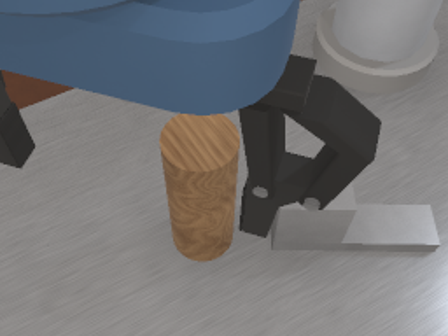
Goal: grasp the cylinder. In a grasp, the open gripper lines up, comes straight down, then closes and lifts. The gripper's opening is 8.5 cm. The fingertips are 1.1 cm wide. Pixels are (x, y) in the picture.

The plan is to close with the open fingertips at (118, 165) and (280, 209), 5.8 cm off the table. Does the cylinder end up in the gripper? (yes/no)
yes
